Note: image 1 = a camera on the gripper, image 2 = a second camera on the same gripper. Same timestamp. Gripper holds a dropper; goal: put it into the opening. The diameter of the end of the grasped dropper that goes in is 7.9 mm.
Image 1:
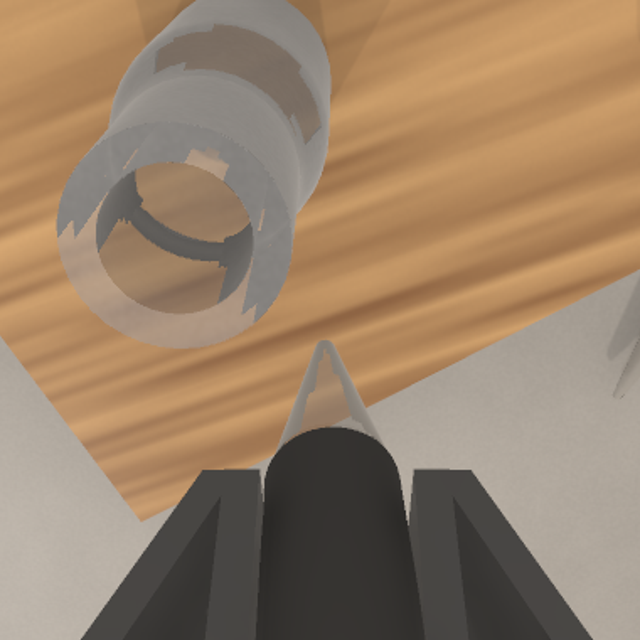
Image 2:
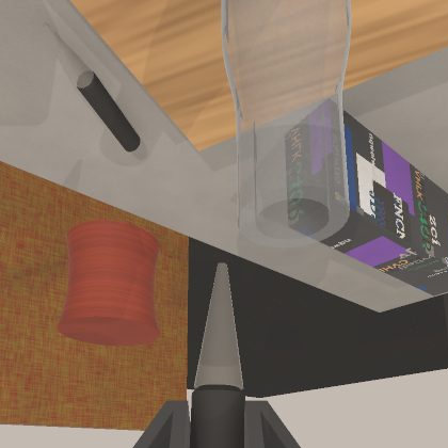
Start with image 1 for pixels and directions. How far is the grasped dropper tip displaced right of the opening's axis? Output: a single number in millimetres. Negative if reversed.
14
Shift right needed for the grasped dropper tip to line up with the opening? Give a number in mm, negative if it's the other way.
-14
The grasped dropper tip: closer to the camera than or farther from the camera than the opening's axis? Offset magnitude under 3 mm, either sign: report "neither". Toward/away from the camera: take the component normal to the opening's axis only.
neither
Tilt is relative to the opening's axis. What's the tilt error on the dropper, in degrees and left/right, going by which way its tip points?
2° left
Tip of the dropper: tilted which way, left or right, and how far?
2° to the left
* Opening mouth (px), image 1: (174, 240)
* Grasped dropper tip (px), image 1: (325, 348)
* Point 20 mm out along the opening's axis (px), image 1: (137, 327)
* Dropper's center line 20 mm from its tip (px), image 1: (331, 472)
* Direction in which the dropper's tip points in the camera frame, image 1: [-0.03, -0.44, 0.90]
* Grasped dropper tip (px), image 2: (222, 264)
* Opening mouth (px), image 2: (292, 220)
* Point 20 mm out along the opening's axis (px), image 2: (296, 323)
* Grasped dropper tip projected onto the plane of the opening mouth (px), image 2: (222, 203)
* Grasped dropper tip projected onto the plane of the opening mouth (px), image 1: (326, 298)
